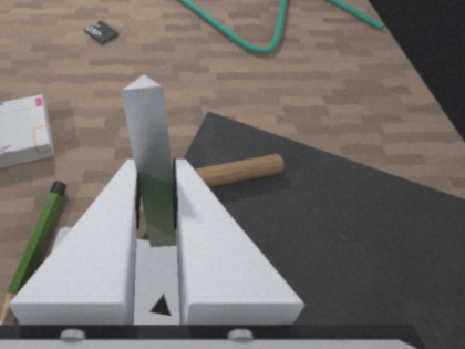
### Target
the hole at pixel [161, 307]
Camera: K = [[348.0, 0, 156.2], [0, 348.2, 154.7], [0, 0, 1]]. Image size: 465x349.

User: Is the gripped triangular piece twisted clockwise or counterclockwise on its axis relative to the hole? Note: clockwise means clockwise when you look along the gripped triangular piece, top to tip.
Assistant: counterclockwise
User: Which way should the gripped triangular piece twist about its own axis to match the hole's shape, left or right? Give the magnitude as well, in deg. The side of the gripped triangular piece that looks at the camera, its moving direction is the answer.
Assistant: left, 10°
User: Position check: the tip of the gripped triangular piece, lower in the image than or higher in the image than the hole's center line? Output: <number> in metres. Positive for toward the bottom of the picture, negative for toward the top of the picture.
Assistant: -0.0114
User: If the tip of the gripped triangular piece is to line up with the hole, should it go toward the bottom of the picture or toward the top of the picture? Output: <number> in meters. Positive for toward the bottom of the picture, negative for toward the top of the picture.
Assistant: 0.0114
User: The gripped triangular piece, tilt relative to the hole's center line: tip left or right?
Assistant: right
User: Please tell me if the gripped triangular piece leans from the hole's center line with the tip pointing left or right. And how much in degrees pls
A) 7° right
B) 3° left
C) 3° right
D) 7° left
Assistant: A
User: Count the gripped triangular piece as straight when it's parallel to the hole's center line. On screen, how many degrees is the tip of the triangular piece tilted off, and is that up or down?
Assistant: 19°, down
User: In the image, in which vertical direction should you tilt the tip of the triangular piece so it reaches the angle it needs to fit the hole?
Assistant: Up
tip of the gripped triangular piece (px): (165, 240)
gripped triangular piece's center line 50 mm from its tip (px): (150, 138)
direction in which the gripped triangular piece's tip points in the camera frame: [0.11, 0.81, 0.58]
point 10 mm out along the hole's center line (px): (162, 302)
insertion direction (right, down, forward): [-0.01, 0.58, 0.82]
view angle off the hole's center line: 12°
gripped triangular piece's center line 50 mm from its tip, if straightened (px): (171, 175)
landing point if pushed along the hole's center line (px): (161, 285)
